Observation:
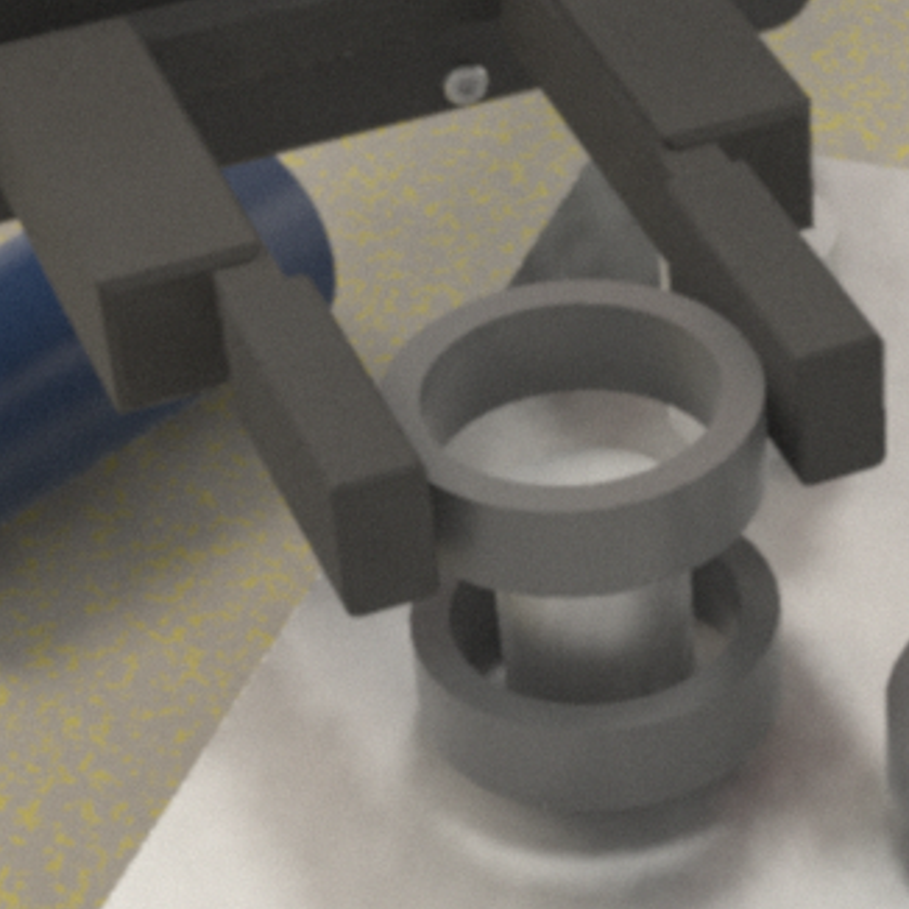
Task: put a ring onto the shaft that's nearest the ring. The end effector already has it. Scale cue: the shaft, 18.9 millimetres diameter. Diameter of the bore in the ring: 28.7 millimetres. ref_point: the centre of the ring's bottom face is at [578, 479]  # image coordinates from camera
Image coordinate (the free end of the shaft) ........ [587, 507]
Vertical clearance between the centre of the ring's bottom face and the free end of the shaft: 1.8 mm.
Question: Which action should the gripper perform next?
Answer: It's lined up and straight, so slide it straight on.
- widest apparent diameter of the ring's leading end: 380 px
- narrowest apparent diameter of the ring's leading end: 232 px
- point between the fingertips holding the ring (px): [620, 478]
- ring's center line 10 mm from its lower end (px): [571, 396]
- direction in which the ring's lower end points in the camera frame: [0.01, 0.75, 0.66]
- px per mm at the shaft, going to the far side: 6.5
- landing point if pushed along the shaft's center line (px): [579, 495]
